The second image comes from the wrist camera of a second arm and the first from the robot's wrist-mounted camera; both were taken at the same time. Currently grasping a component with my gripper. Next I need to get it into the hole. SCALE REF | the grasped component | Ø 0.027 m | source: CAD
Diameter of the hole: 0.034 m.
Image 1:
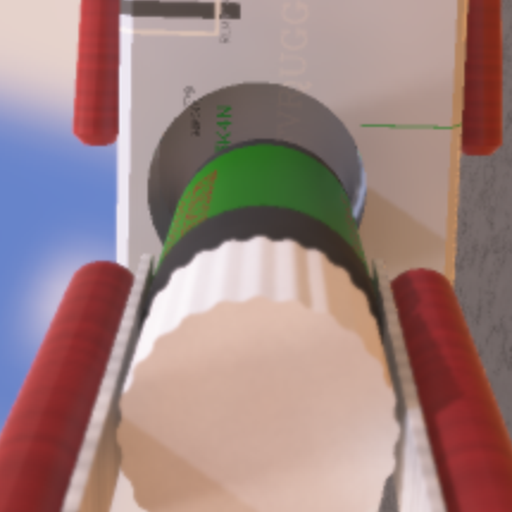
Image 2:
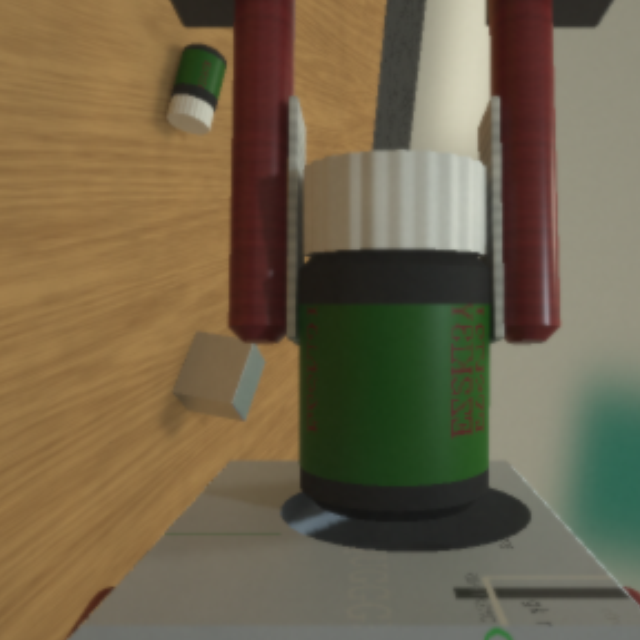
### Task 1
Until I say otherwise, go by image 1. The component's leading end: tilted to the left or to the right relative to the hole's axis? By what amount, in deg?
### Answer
0.0 deg

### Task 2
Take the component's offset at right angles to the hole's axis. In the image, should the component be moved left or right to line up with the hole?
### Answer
Left

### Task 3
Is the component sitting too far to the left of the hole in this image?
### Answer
No

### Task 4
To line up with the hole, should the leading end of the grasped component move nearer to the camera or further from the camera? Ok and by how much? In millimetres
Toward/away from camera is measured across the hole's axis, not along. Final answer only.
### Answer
nearer, 4.6 mm

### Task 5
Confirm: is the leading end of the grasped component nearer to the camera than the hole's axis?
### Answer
no

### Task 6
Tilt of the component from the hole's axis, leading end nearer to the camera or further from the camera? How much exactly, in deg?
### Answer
further, 0.1 deg
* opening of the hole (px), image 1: (257, 190)
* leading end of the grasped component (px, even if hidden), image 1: (264, 220)
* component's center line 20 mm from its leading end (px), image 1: (262, 285)
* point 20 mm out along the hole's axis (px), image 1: (253, 249)
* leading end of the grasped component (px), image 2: (393, 496)
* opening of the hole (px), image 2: (404, 507)
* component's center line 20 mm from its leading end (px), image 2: (393, 358)
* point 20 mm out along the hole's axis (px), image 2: (404, 361)
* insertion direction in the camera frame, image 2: [0.00, 1.00, 0.04]
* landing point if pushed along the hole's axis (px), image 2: (393, 497)
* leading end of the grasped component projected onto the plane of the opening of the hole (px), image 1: (264, 220)
